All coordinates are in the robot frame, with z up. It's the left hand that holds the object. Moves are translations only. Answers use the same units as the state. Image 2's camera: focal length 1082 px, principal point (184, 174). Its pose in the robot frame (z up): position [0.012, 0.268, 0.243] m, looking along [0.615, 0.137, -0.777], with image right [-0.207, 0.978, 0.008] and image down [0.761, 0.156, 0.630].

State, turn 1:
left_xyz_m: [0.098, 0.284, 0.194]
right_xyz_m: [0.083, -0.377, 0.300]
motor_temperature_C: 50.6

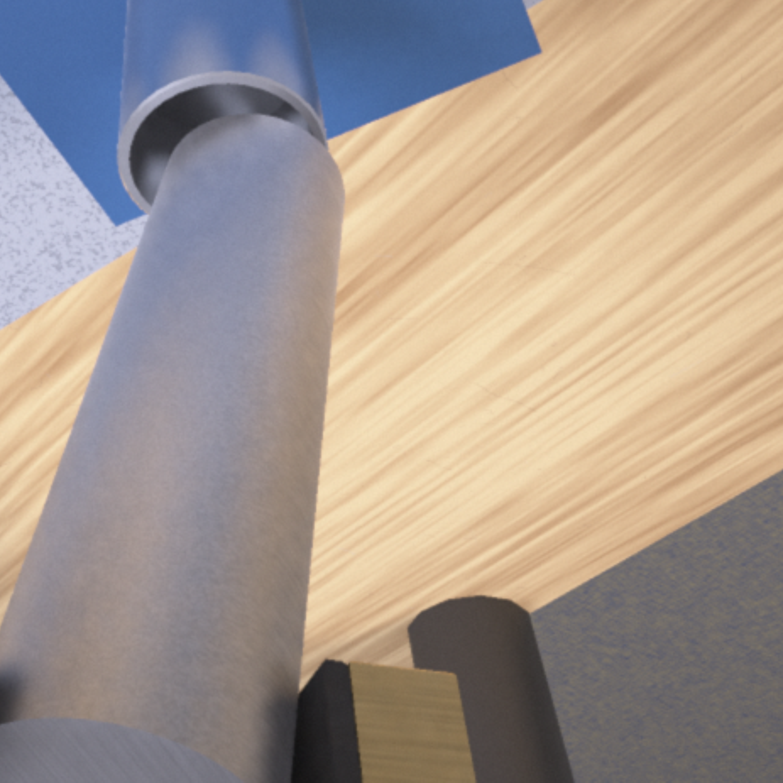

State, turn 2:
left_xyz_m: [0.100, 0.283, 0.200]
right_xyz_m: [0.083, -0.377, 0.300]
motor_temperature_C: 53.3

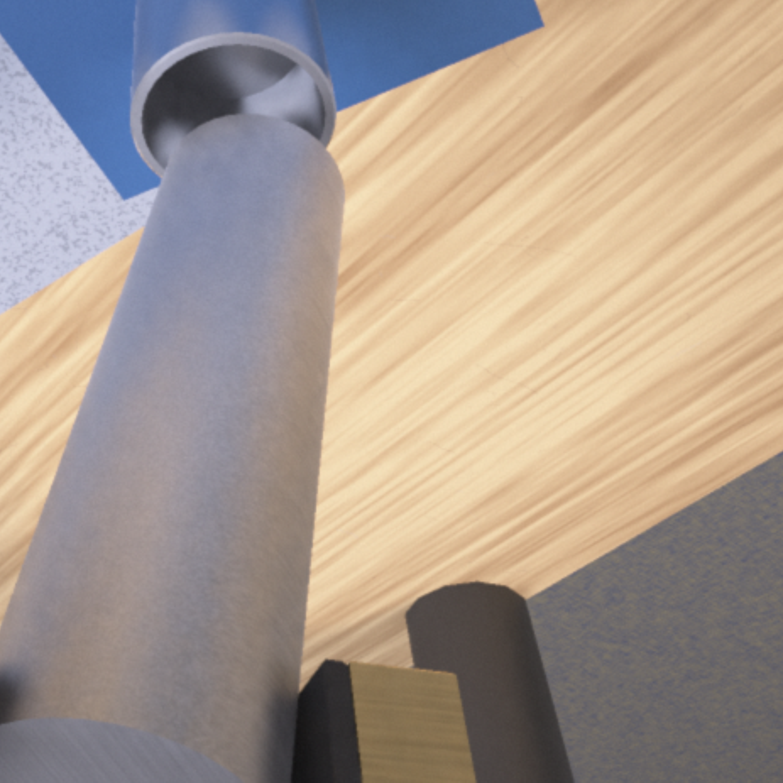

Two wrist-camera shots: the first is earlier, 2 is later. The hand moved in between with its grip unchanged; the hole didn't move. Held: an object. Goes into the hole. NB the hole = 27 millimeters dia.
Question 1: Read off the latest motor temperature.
53.3 C

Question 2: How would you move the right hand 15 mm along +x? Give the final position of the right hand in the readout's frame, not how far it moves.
[0.098, -0.377, 0.300]

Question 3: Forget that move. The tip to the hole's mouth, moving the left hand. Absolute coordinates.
[0.096, 0.280, 0.189]
